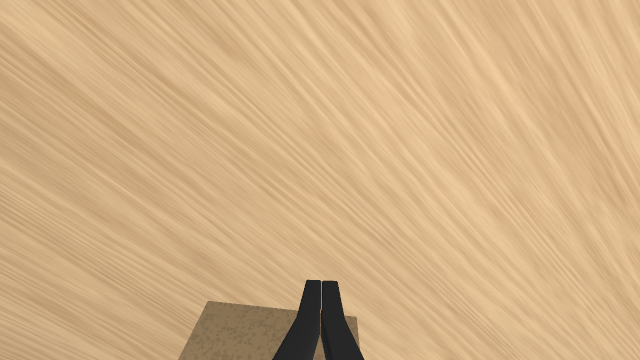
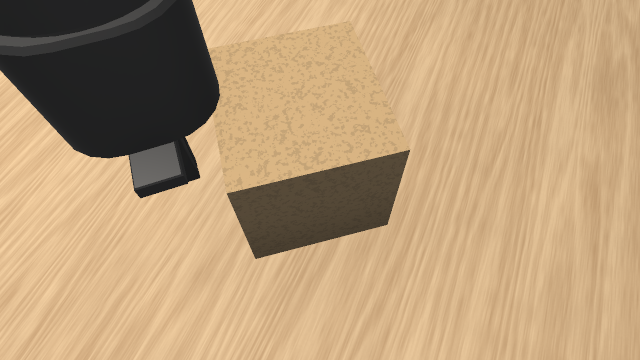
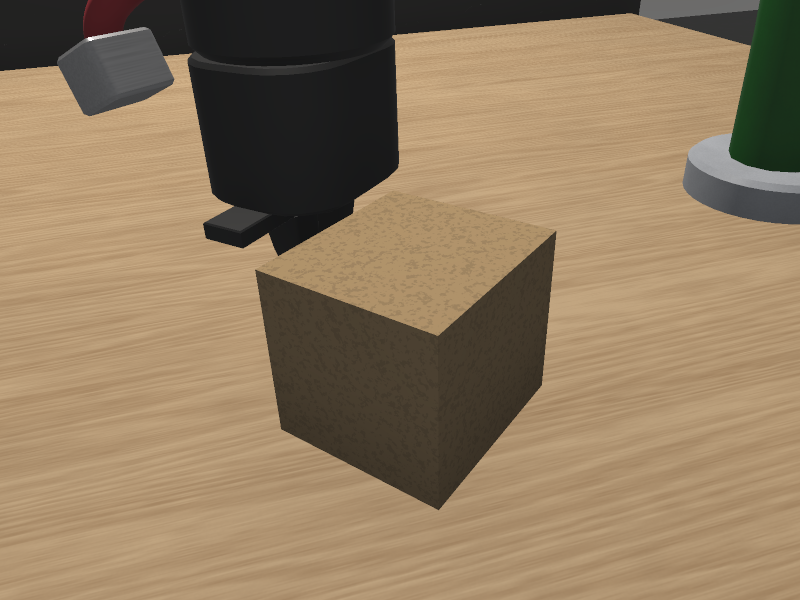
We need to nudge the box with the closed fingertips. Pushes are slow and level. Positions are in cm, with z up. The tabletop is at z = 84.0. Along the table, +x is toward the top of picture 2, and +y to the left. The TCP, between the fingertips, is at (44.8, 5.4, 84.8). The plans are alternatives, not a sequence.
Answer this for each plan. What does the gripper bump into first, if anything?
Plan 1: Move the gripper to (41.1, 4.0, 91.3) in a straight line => Nothing
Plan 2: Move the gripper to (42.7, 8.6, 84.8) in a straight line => Nothing
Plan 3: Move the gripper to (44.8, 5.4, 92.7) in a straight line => Nothing
